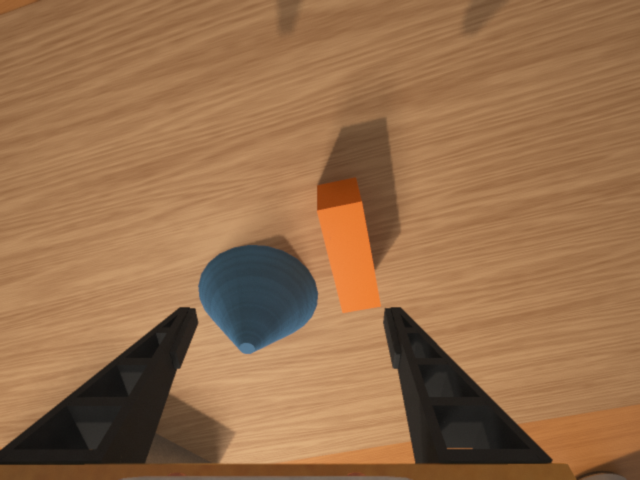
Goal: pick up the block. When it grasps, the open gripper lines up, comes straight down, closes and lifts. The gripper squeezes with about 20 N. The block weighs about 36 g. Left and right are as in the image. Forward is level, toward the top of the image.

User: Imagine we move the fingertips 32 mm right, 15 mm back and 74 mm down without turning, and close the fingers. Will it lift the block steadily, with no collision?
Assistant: Yes

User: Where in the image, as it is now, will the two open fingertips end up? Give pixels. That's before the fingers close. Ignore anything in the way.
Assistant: [299, 243] and [419, 243]

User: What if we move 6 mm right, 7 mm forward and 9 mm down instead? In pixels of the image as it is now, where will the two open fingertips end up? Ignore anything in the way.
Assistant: [217, 283] and [397, 283]

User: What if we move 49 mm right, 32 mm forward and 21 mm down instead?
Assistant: [336, 206] and [519, 206]
